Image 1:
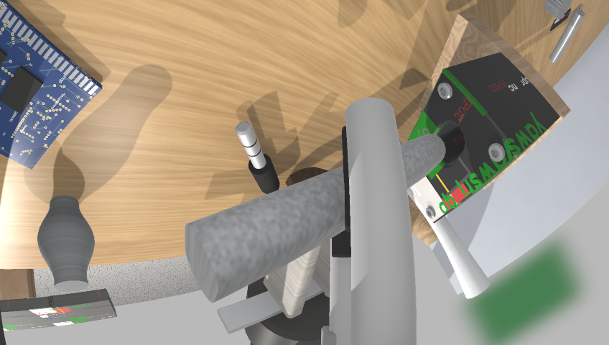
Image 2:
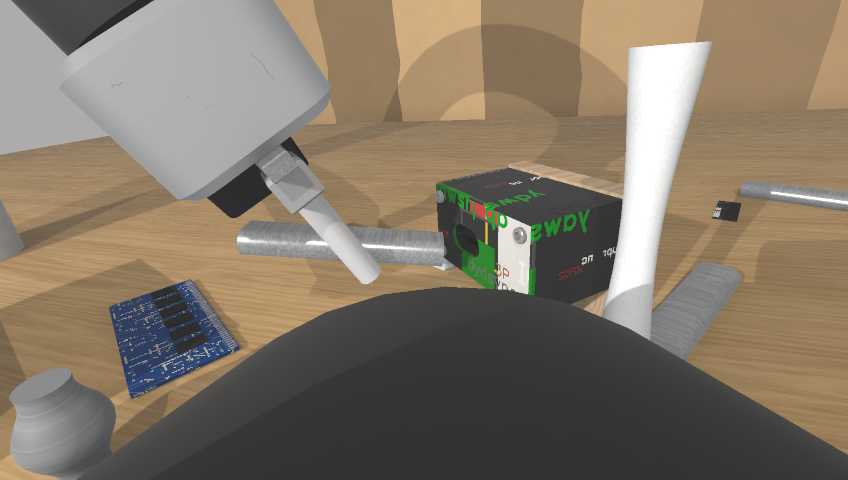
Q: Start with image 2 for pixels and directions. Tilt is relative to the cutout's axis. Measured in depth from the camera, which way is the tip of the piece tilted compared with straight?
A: Toward the camera
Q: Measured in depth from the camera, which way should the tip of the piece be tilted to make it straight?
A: Away from the camera
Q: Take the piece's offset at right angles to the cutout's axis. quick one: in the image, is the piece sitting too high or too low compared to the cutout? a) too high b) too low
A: b
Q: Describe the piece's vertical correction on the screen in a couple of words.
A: Move it up
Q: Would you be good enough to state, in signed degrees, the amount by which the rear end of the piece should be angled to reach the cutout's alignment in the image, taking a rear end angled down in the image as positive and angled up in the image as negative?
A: +19.2°
